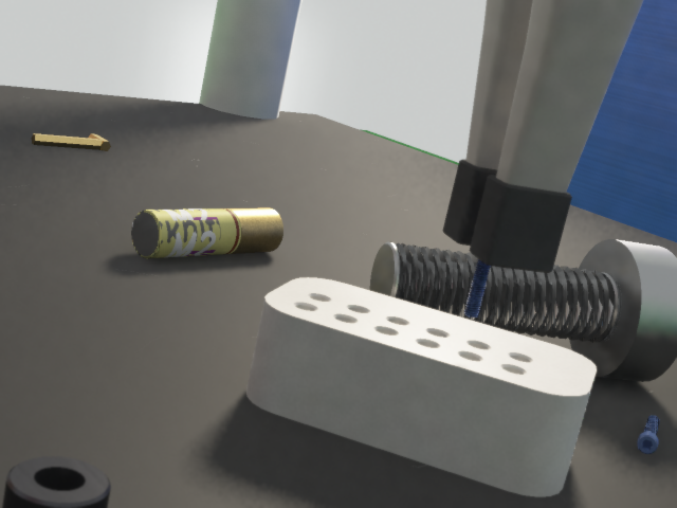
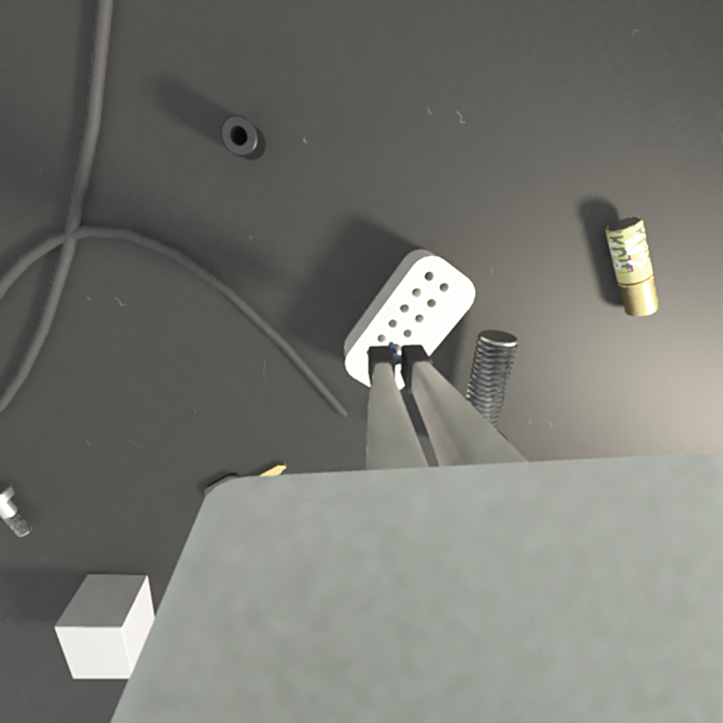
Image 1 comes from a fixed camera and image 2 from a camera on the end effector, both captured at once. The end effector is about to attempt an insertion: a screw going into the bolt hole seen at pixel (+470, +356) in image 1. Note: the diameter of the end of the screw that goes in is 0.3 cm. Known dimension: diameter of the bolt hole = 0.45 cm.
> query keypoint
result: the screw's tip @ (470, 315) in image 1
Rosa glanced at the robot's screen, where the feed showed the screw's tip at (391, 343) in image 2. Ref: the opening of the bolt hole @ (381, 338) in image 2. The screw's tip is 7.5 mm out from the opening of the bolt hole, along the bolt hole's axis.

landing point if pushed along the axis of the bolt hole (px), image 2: (388, 337)
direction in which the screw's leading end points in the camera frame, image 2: [-0.04, -0.42, 0.91]
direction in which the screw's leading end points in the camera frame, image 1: [-0.21, 0.94, 0.26]
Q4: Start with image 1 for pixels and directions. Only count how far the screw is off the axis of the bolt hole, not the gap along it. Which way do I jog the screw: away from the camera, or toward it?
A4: toward
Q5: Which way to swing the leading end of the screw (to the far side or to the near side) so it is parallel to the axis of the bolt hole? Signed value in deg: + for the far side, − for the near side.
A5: -1.2
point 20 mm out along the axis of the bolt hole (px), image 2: (386, 355)
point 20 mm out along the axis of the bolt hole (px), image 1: (493, 263)
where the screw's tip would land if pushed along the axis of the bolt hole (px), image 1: (462, 349)
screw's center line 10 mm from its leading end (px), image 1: (482, 269)
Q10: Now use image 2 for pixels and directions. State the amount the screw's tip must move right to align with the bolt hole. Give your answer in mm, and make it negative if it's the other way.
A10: -4
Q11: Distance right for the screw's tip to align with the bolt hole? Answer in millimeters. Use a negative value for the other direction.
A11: -4
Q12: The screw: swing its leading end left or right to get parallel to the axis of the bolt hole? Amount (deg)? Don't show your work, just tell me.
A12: 1.2° left
